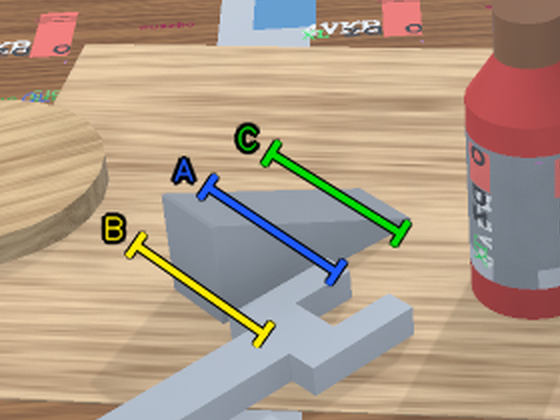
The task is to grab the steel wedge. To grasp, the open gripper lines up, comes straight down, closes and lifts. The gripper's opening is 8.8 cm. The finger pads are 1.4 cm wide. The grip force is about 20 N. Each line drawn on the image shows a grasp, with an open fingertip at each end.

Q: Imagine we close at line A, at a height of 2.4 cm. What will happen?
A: It's held firmly, and lifts cleanly.
